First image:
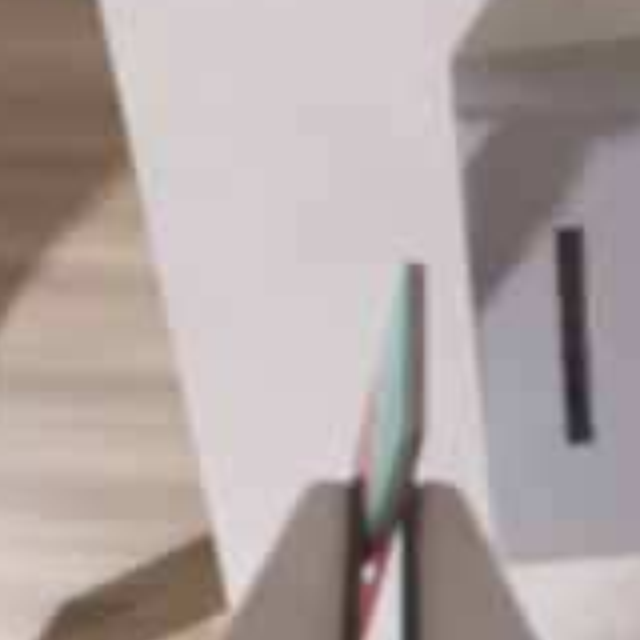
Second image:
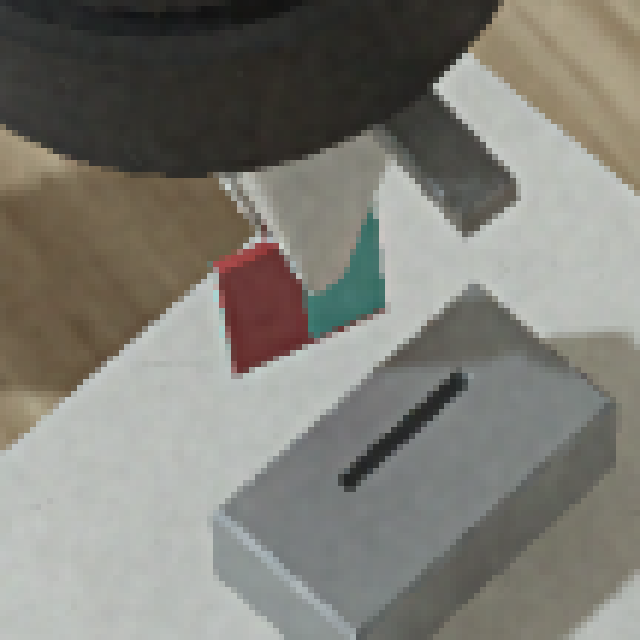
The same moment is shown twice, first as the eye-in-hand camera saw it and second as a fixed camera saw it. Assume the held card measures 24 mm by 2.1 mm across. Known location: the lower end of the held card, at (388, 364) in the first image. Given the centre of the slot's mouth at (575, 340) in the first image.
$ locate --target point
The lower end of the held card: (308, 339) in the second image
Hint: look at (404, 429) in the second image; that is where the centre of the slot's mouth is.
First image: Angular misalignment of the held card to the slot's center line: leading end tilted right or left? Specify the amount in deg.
0 degrees
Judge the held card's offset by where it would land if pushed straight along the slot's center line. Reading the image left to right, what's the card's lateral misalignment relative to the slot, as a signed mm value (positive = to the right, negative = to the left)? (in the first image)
-19.5 mm
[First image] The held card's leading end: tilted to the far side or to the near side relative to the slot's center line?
near side
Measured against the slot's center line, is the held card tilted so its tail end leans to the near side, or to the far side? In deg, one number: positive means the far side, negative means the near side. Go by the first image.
3
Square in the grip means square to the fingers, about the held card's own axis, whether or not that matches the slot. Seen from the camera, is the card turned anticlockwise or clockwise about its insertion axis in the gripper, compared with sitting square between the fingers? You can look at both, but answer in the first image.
Clockwise
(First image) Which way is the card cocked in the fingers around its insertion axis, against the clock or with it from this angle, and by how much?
With the clock, 12°
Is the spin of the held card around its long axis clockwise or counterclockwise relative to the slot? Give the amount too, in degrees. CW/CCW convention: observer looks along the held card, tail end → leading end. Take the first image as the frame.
20 degrees clockwise
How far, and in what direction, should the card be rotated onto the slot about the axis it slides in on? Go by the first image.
20 degrees counterclockwise
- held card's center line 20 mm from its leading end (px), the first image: (383, 471)
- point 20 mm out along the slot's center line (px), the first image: (595, 434)
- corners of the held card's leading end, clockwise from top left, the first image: (405, 259), (426, 263), (372, 460), (353, 456)
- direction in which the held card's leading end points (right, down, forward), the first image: [0.04, -0.58, 0.81]
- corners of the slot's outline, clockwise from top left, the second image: (335, 478), (458, 369), (472, 381), (349, 491)
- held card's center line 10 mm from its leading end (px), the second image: (303, 307)
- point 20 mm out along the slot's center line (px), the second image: (404, 362)
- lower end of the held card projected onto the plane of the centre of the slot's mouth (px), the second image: (308, 344)
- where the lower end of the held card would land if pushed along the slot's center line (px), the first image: (388, 358)
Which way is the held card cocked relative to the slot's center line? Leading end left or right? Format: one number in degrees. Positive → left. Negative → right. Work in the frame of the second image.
-3
